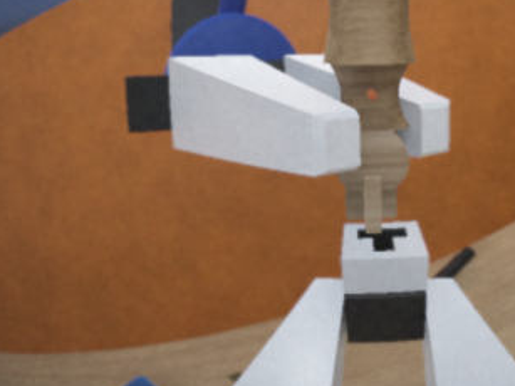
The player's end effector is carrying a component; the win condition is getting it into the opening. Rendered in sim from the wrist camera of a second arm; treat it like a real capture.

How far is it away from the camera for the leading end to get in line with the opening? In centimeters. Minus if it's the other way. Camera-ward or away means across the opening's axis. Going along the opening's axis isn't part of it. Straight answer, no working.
0.9
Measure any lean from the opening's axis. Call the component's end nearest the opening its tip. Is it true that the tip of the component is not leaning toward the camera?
Yes
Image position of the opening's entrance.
[382, 239]
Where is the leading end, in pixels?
[372, 221]
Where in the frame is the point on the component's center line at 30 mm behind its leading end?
[369, 57]
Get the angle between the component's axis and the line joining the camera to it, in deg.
62.9°
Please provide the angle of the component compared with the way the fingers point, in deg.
92.0°
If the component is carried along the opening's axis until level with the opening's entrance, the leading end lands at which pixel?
[373, 260]
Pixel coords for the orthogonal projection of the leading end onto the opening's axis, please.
[382, 204]
